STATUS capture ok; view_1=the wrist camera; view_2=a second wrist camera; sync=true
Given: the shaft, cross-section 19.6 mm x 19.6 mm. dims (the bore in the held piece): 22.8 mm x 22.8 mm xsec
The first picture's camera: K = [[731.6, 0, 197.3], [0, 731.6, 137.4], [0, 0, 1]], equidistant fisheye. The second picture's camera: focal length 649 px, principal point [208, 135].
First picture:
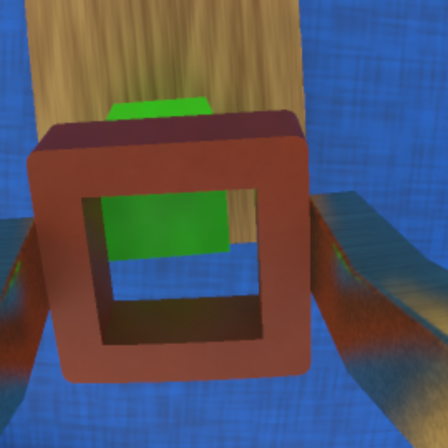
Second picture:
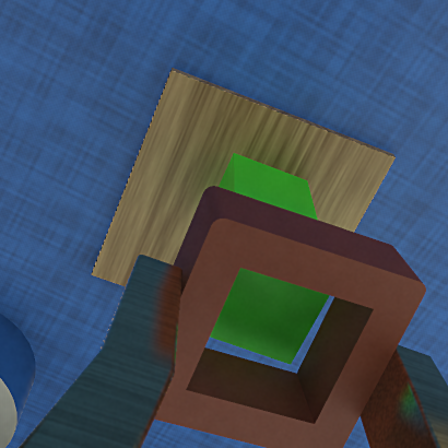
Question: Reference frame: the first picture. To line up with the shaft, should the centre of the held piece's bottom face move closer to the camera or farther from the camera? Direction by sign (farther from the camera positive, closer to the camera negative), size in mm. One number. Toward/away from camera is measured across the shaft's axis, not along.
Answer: -4.2
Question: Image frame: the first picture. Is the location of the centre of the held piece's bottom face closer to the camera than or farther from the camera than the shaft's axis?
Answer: Farther
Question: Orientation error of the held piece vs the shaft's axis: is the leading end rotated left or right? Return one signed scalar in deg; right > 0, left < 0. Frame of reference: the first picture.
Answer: +5
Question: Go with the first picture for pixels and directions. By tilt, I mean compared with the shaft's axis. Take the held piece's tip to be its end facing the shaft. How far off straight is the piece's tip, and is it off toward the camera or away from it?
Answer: 7°, toward the camera
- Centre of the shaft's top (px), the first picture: [163, 197]
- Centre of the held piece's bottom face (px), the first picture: [180, 232]
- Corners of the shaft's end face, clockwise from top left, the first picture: [94, 140], [222, 130], [230, 251], [107, 261]
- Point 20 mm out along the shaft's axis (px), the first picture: [164, 236]
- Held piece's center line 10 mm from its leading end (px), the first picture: [176, 262]
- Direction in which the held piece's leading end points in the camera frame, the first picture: [0.03, -0.29, 0.96]
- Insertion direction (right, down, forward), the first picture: [-0.05, -0.17, 0.98]
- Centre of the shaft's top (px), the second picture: [264, 309]
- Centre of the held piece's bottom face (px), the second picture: [264, 304]
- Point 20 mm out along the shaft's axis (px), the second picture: [271, 388]
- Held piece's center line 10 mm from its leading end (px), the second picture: [275, 338]
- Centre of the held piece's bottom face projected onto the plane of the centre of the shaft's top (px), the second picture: [263, 288]
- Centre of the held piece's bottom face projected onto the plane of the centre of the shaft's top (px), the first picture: [179, 222]
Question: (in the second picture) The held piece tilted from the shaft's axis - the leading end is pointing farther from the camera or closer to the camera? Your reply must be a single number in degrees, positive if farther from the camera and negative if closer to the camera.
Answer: +4
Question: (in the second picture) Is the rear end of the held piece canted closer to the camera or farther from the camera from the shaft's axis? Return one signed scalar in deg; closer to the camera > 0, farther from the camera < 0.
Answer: +4
